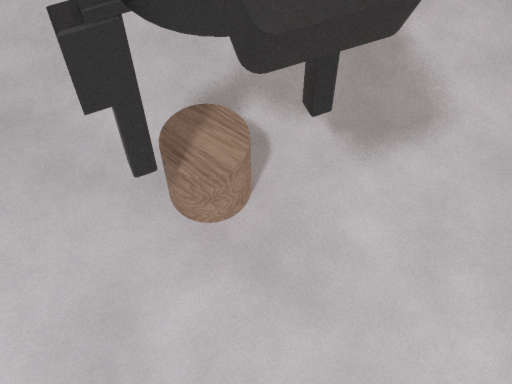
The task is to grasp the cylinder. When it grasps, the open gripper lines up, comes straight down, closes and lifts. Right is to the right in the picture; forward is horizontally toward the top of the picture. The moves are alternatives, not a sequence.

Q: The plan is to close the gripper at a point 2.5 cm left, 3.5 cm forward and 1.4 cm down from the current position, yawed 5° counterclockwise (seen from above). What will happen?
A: The fingers miss it, and close on air.

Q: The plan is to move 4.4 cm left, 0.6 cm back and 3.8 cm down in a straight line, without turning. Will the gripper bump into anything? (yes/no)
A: yes

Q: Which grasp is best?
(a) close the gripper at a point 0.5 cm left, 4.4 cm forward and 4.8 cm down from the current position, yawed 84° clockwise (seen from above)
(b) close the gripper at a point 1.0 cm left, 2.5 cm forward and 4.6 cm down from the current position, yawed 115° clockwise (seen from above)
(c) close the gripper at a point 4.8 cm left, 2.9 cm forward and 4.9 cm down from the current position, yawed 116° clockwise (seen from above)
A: (b)

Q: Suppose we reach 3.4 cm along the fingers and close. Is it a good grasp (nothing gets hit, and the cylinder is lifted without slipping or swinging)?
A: No

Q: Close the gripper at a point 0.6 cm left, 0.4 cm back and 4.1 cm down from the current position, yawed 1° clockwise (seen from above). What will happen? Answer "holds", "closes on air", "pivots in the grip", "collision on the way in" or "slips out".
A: slips out

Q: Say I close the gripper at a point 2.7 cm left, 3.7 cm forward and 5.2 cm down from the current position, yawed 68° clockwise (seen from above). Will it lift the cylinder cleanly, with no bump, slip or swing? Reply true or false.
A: false

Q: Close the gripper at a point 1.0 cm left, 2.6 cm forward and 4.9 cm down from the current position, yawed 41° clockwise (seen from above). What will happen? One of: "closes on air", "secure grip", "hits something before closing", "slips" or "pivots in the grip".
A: secure grip

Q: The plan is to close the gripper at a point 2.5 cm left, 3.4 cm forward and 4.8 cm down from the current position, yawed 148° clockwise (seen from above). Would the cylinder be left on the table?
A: Yes.
